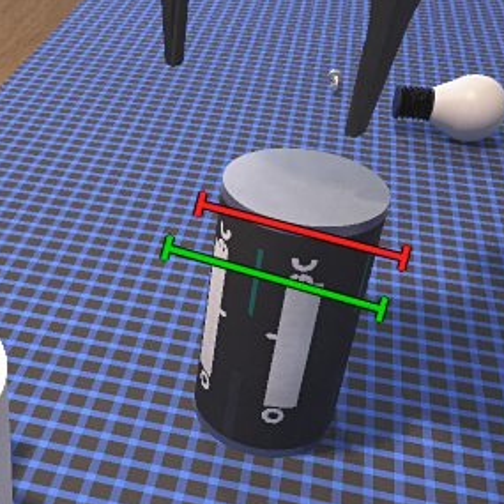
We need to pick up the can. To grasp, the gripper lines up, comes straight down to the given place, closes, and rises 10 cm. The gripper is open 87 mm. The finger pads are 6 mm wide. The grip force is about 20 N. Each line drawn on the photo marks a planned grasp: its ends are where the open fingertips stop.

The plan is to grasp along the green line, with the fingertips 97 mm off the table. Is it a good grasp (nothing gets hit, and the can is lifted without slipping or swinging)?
No.
